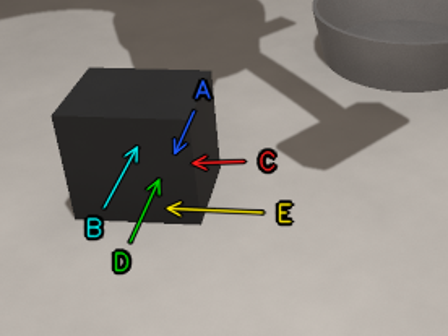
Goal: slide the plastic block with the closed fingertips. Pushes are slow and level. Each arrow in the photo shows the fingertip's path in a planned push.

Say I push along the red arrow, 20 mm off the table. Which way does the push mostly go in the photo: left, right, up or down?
left

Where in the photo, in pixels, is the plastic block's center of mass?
[143, 144]

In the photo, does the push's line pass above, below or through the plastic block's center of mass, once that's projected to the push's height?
Through it

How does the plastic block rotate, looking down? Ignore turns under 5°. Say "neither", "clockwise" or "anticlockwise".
neither
